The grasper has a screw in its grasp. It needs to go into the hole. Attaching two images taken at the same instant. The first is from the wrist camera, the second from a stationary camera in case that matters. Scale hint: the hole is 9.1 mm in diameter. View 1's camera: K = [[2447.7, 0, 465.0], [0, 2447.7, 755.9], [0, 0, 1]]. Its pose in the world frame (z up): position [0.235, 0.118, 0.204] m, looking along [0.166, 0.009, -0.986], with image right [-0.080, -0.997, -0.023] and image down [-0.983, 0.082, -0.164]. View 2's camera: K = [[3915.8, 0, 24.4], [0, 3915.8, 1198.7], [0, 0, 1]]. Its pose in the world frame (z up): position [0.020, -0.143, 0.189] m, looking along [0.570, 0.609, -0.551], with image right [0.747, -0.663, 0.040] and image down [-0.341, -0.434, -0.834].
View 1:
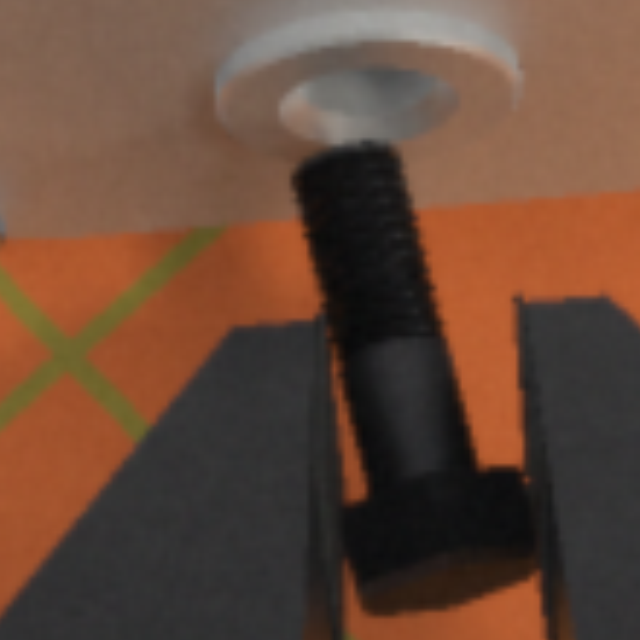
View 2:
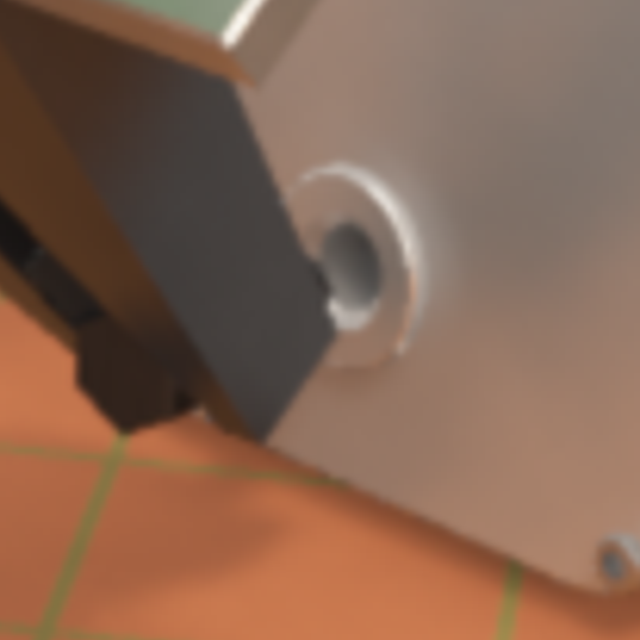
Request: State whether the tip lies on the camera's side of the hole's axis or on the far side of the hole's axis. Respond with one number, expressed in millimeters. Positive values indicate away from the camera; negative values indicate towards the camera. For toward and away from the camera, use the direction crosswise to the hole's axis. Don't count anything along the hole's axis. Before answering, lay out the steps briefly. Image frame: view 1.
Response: View 1: tip at (344,165), hole at (369,108)
View 2: tip at (302,287), hole at (339,271)
Let g be the gap along the axis, d the offset away from view 1's camera, and s the offset to the right in view 1
s ≈ -2.0 mm
In view 1 it looks 3.6 mm out along the axis: 0.91 g + 0.41 d = 3.6
In view 2 it looks 0.5 mm across the axis (down is positive): 0.87 d + 0.5 s = 0.5
Solving: g = 3.2 mm, d = 1.7 mm
Final answer: +1.7
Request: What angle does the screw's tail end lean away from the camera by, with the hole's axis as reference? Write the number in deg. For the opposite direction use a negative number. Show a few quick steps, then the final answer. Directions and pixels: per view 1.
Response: If it were straight, the screw would be seen about 67° from end-on
It's seen about 68° from end-on
Its tail end leans 68 - 67 = 1° away from the camera, so its tip points towards the camera
Final answer: +1
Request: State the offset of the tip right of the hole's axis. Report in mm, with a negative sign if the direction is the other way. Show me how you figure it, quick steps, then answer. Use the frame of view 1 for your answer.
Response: Tip at (344,165), hole at (369,108)
Gap along the axis ≈ 3.2 mm
Pushed straight in, it lands at (341,120)
Its miss has a component of 28.7 px left
Scale that way ≈ 14.69 px/mm
Offset = 28.7 / 14.69 = 2.0 mm
Final answer: -2.0
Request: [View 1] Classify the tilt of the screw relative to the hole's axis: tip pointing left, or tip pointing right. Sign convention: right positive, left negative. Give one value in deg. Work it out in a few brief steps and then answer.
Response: Tip at (344,165)
30 mm back along its center line: (450,582)
If it were straight, that would be at (377,592)
The difference has a component of 73.3 px right
At about 15.09 px/mm, that's 73.3 / 15.09 = 4.9 mm
Its tail end leans asin(4.9 / 30) = 9° that way, so its tip points left
Final answer: -9
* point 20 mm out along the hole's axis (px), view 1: (391,391)
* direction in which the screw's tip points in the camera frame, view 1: [-0.24, -0.96, 0.15]
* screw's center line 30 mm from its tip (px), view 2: (122,369)
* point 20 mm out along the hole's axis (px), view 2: (198,312)
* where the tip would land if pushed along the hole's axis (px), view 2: (324,281)
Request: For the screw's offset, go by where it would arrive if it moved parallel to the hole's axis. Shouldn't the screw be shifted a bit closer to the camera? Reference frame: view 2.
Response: Yes
